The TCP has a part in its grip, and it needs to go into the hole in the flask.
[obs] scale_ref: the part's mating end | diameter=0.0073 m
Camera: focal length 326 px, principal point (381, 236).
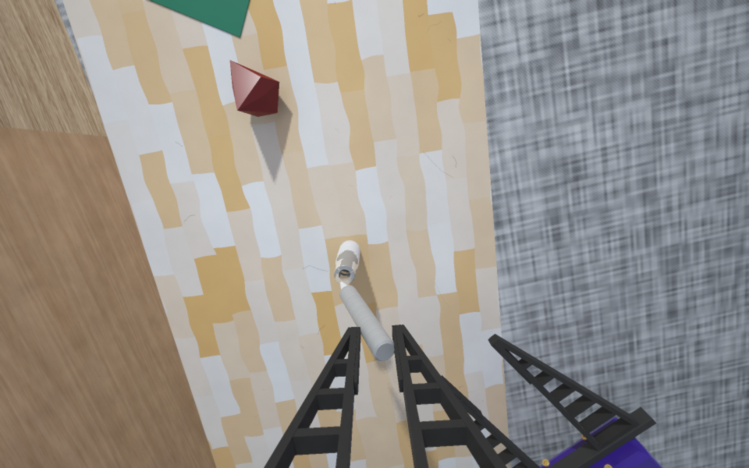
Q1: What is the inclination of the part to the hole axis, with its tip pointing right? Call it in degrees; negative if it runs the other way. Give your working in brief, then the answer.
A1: Tip at (341, 282)
50 mm back along its center line: (366, 321)
If it were straight, that would be at (332, 320)
The difference has a component of 33.3 px right
At about 2.06 px/mm, that's 33.3 / 2.06 = 16.2 mm
Its tail end leans asin(16.2 / 50) = 19° that way, so its tip points left
Final answer: -19

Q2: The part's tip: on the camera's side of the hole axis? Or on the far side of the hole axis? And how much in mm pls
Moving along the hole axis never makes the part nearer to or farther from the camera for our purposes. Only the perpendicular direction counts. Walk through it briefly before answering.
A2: Tip at (341, 282), hole at (344, 275)
Gap along the axis ≈ 11.9 mm
Pushed straight in, it lands at (342, 276)
Its miss has a component of 1.3 px away from the camera
Scale that way ≈ 1.42 px/mm
Offset = 1.3 / 1.42 = 0.9 mm
Final answer: Far side, 0.9 mm

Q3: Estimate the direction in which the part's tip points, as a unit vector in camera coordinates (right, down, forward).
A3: [-0.36, -0.26, 0.90]
